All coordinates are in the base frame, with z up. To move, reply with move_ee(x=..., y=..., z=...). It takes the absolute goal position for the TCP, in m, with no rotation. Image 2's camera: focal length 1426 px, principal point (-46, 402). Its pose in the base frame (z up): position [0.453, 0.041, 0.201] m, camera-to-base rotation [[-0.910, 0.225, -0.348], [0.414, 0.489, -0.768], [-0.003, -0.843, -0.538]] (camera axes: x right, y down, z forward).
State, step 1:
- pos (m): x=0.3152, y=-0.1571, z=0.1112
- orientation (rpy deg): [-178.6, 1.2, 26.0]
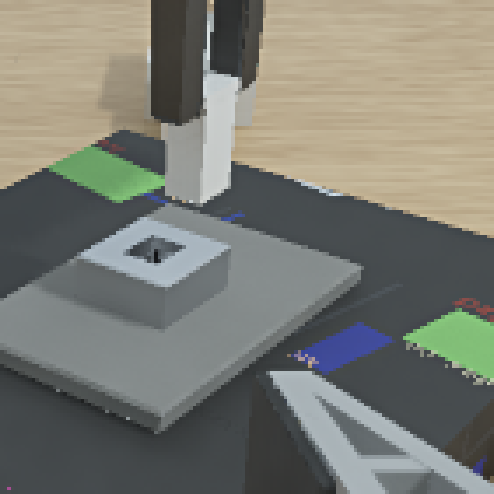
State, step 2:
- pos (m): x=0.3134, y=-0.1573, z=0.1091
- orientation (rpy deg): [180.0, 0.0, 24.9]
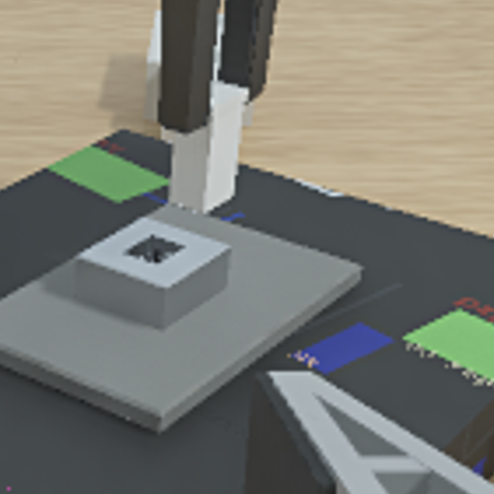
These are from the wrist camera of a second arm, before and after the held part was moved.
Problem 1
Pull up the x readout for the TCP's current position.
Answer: 0.3134
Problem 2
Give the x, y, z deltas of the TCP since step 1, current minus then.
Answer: x=-0.0018, y=-0.0002, z=-0.0021
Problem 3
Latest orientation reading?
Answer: [180.0, 0.0, 24.9]
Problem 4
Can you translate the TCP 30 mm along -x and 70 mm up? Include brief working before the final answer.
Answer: Now at x=0.3134, y=-0.1573, z=0.1091
Move by x=-0.0300, y=0.0000, z=0.0700
x: 0.3134 - 0.0300 = 0.2834
y: -0.1573 + 0.0000 = -0.1573
z: 0.1091 + 0.0700 = 0.1791
Answer: move_ee(x=0.2834, y=-0.1573, z=0.1791)
